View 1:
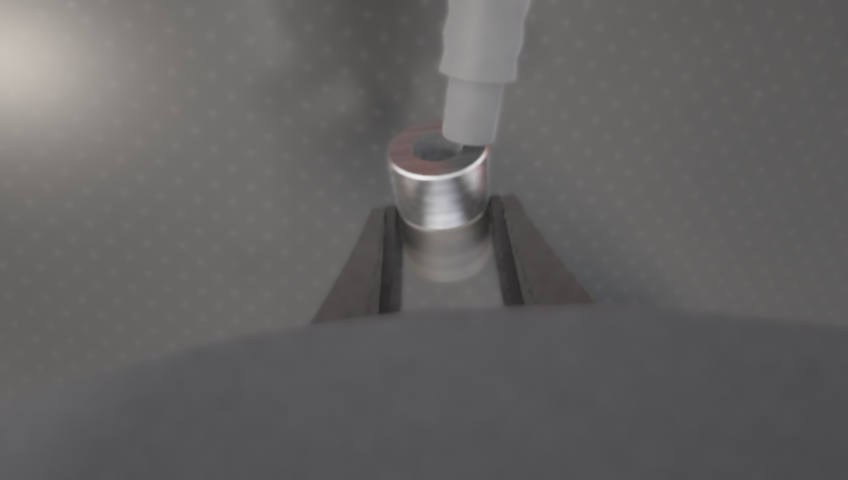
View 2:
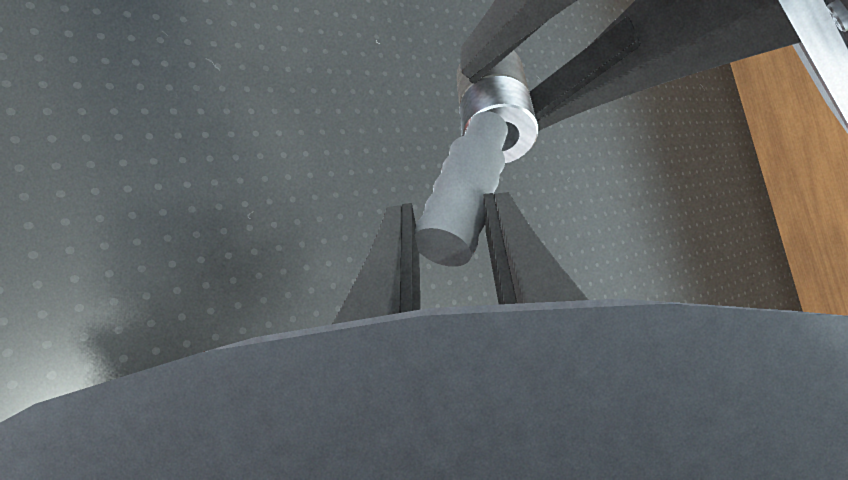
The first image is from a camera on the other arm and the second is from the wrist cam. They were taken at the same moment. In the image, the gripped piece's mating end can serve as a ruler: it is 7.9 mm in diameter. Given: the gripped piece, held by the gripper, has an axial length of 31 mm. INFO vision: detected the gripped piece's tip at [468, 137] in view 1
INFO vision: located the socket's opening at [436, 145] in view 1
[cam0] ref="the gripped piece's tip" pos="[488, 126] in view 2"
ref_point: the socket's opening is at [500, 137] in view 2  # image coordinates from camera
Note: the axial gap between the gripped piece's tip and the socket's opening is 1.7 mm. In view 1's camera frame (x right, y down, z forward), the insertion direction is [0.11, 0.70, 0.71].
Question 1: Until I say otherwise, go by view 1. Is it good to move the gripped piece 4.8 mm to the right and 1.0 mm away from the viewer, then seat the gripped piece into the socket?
No. That move goes the wrong way. Tilt the gripped piece's rear end 11.7 deg to the left and 15.7 deg toward the viewer, pivoting on its leading end. Move the gripped piece 4.8 mm to the left and 1.0 mm away from the viewer. Then push it straight in.
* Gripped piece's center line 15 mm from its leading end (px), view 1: [484, 29]
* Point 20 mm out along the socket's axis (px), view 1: [422, 13]
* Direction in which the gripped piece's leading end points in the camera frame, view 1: [-0.10, 0.86, 0.49]
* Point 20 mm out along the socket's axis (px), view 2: [511, 206]
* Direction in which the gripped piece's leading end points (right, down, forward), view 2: [0.32, -0.77, 0.56]
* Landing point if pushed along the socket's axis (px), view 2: [488, 121]
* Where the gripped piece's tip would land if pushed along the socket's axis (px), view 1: [468, 146]
